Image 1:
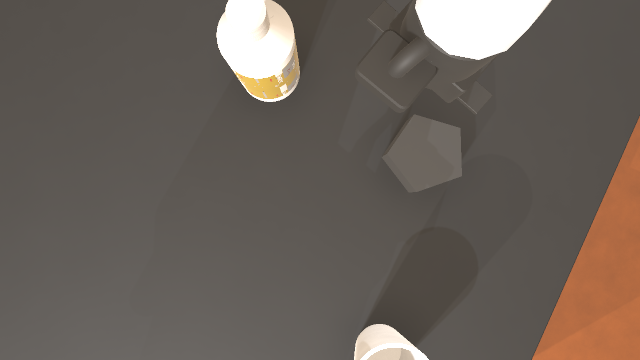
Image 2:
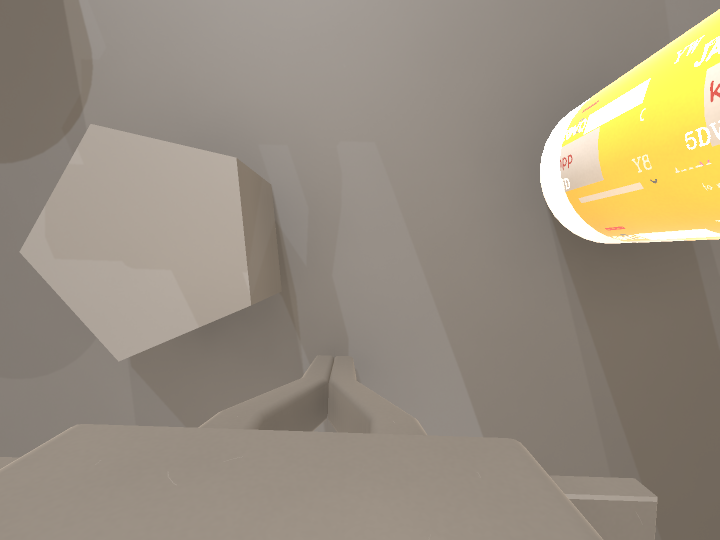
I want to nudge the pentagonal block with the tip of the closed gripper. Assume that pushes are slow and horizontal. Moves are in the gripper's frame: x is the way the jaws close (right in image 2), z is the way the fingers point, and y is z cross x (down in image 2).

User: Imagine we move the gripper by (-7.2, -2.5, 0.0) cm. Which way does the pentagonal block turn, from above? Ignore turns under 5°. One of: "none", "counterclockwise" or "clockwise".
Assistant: clockwise

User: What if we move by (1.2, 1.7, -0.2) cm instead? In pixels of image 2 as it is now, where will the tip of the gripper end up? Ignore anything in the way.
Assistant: (360, 417)
